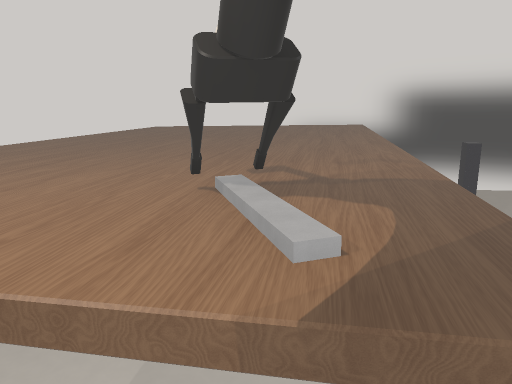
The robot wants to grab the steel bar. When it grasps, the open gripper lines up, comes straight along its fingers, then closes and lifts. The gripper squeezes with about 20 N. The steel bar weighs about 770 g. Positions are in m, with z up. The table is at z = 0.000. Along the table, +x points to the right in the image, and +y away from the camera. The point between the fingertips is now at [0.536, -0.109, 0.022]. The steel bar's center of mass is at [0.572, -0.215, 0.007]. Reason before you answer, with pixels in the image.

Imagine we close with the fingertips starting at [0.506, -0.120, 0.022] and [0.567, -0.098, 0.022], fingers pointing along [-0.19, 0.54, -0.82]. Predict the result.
Open fingertips: [199, 170] and [253, 166]
Their height above the table: 0.022 m
Way in: clear.
Between the pads: nothing. They close 0.008 m short of it.
Answer: The fingers miss it, and close on air.
